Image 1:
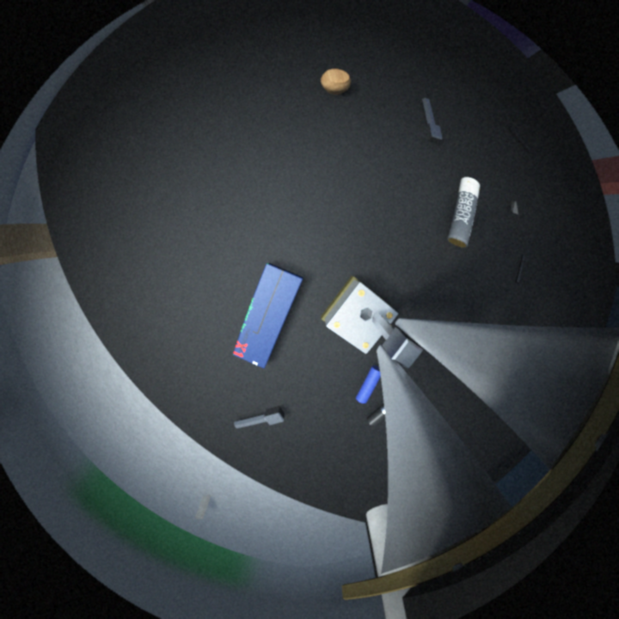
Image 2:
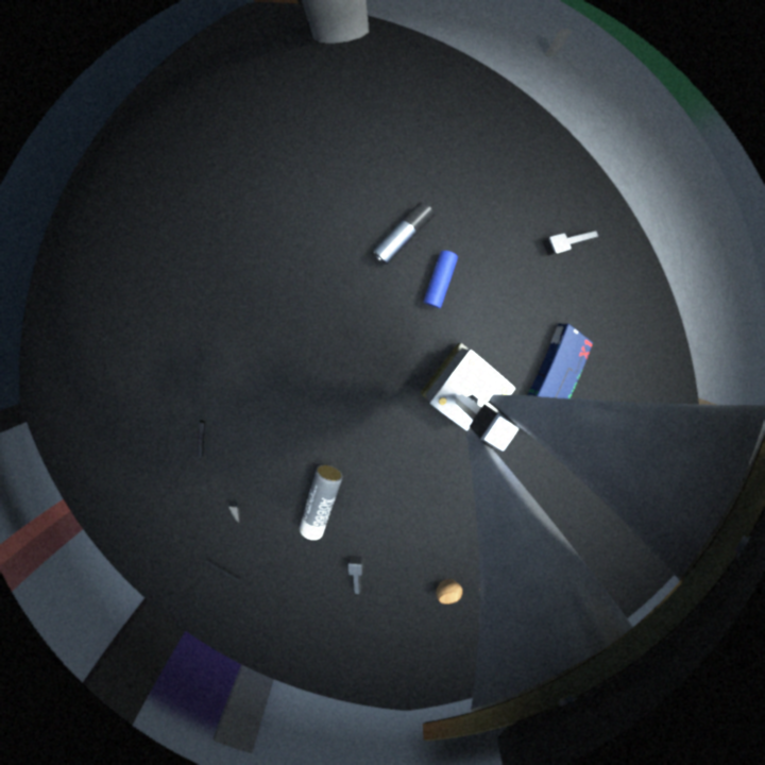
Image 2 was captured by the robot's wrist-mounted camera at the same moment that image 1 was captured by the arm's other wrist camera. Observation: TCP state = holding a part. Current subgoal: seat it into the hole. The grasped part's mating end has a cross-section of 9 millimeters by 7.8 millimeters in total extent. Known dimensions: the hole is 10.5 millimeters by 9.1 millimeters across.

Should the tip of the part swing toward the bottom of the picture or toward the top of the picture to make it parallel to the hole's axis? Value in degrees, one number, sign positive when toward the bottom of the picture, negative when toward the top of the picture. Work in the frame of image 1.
+2

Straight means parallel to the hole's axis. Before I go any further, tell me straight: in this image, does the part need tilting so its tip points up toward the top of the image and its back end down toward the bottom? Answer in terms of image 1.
No

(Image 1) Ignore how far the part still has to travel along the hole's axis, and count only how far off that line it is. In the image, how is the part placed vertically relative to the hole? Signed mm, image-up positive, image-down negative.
-2.4 mm

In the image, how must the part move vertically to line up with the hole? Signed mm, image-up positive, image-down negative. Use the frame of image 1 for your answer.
+2.4 mm

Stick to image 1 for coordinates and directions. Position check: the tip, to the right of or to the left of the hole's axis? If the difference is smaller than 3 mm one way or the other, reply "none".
right
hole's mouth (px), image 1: (366, 314)
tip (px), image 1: (377, 318)
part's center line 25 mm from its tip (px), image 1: (387, 330)
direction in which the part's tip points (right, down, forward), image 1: [0.02, -0.25, 0.97]
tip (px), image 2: (461, 400)
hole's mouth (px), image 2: (471, 402)
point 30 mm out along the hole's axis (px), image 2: (487, 418)
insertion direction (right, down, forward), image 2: [0.03, -0.19, 0.98]
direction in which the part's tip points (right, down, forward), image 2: [0.00, -0.15, 0.99]
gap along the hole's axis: 3.8 mm
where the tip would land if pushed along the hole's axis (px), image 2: (459, 398)
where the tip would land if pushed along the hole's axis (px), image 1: (375, 317)

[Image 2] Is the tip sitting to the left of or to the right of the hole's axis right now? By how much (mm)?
left, 7.5 mm

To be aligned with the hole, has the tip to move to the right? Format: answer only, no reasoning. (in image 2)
yes
